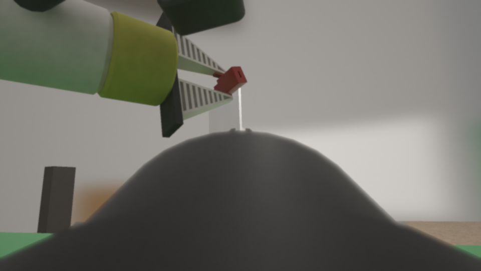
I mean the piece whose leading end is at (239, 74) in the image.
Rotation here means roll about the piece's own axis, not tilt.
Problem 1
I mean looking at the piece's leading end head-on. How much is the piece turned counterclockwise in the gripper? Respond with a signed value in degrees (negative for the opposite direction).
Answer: 19
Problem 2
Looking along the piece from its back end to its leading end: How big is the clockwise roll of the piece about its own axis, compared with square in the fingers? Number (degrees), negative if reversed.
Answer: 19
